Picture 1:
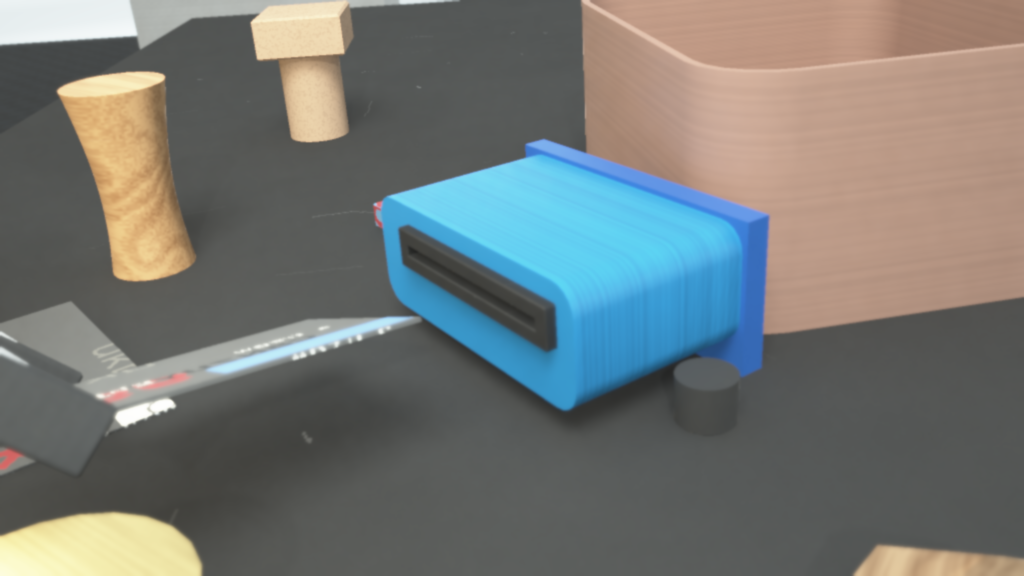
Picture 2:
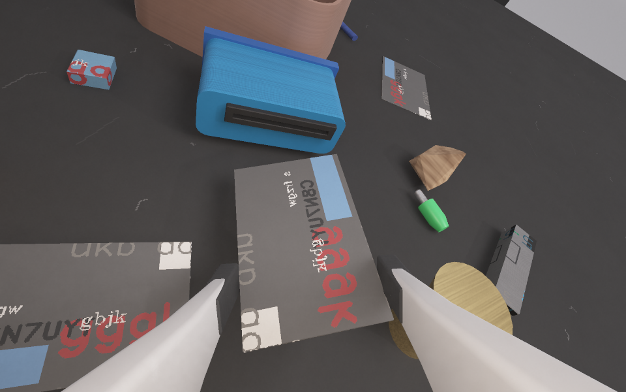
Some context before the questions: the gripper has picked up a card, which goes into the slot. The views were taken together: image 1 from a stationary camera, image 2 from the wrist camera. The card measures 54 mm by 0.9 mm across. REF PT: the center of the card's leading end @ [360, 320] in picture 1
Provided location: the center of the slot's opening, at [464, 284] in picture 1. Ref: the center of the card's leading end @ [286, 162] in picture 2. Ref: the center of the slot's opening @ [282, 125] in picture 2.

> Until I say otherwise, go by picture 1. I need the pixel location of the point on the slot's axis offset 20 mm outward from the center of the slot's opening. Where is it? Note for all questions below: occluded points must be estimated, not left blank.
[391, 309]
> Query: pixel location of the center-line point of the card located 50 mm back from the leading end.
[135, 384]
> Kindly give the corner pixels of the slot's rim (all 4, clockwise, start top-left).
[406, 245], [533, 319], [534, 330], [407, 255]
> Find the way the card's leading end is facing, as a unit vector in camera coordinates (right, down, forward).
[0.78, -0.23, 0.58]
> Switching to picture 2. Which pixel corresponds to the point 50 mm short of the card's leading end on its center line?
[302, 245]
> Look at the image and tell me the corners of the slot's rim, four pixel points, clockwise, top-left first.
[233, 113], [328, 131], [326, 135], [232, 117]
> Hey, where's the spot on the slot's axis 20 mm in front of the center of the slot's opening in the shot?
[284, 150]
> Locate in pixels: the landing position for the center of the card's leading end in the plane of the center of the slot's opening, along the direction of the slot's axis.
[283, 124]
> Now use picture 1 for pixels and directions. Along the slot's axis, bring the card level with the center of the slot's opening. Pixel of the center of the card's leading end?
[465, 283]
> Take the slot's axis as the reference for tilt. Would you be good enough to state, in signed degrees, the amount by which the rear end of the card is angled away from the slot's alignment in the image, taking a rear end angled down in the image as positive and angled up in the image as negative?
-3°
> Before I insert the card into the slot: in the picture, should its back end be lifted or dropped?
Dropped
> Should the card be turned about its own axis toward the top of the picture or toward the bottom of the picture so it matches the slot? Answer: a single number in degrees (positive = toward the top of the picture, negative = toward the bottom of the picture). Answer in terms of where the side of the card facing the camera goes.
-20
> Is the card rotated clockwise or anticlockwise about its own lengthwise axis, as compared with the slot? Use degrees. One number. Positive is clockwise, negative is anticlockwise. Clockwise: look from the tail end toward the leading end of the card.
-20
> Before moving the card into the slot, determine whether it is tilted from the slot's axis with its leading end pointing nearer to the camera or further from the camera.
further
